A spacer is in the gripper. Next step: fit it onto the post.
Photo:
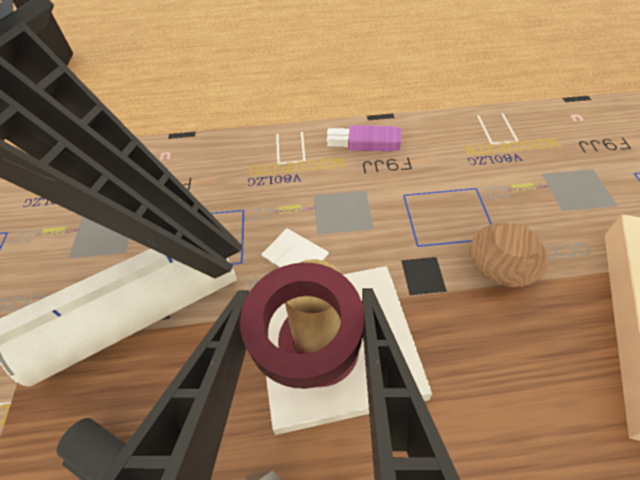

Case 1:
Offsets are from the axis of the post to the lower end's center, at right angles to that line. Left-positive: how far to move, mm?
-5 mm

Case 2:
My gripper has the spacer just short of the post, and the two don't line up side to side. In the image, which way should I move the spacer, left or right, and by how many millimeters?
Right, 5 mm

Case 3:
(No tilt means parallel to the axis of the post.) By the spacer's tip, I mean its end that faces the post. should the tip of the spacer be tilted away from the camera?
no

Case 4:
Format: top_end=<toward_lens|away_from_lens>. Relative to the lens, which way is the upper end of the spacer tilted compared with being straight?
top_end=toward_lens

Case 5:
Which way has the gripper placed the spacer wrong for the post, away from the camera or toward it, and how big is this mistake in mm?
Toward the camera, 21 mm.

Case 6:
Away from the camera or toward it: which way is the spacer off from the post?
toward
